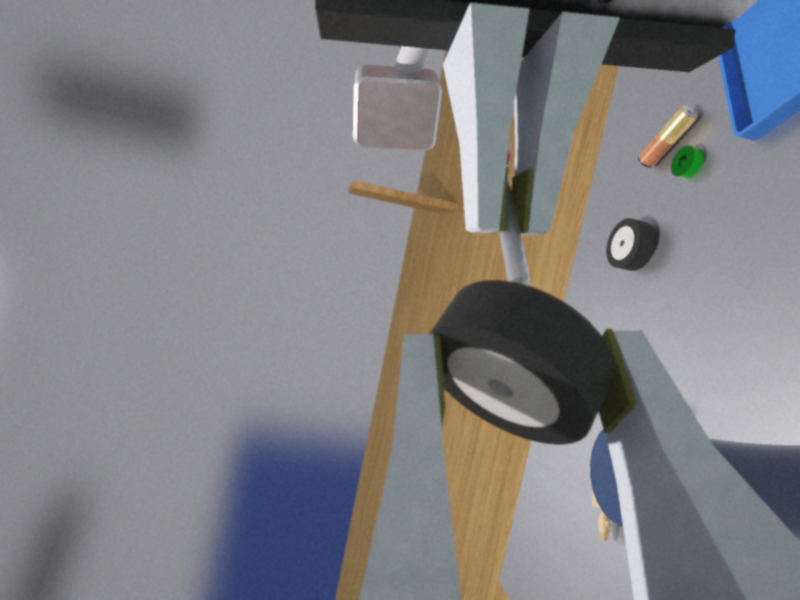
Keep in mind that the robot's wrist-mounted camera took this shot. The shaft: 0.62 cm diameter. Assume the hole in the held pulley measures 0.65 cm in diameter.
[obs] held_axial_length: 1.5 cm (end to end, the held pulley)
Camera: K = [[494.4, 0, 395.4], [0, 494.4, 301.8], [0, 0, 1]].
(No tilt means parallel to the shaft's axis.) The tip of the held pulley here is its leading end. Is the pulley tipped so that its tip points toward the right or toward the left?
Its tip points toward the right.

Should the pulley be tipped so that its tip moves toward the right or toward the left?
Its tip should move toward the left.

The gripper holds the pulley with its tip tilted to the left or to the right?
The tip is tilted to the right.

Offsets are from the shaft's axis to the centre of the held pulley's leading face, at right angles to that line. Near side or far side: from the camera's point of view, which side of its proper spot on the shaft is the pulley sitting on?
Near side

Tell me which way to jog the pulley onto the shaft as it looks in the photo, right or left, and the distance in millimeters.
Right, 0.8 millimeters

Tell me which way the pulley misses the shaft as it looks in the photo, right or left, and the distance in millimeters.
Left, 0.8 millimeters
